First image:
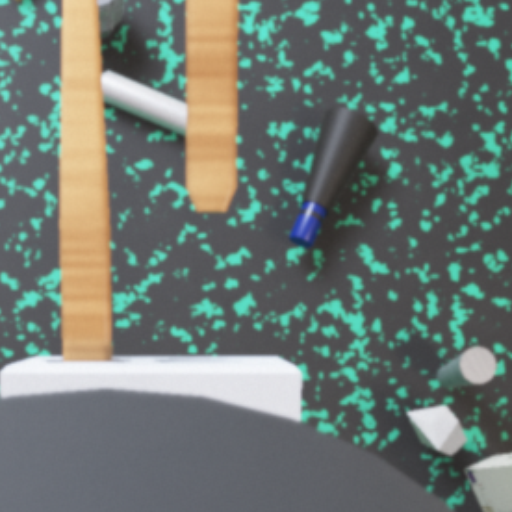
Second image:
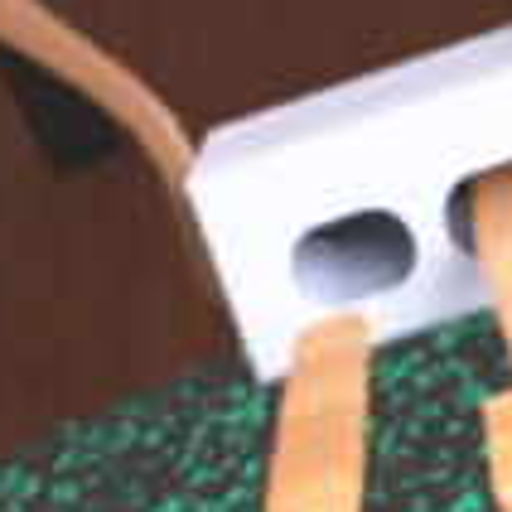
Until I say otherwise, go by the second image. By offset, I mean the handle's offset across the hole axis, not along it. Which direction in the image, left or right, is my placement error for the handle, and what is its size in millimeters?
Left, 2 mm
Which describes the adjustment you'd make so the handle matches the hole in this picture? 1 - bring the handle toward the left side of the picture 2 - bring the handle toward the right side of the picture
2
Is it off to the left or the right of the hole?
left
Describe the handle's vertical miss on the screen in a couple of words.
Too far down
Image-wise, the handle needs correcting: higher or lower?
Higher
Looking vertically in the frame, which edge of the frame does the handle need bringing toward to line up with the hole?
The top edge
